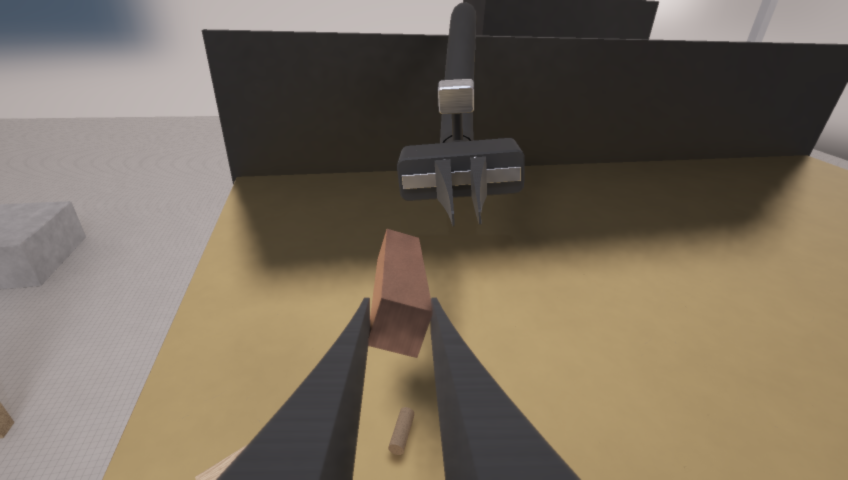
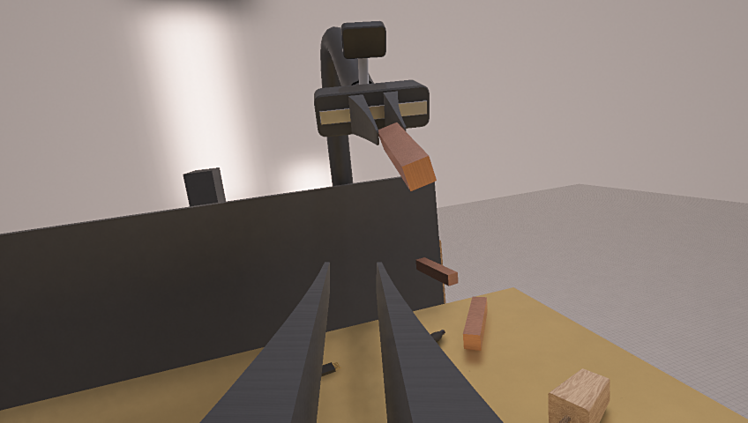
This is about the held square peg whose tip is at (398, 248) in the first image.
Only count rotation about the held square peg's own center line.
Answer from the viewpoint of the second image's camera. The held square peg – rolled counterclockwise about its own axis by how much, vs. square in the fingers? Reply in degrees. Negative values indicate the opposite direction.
16
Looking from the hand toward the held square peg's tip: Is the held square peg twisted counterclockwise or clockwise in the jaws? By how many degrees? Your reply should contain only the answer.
clockwise, 16°
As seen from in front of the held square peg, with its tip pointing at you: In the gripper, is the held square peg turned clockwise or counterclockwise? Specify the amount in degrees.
counterclockwise, 16°
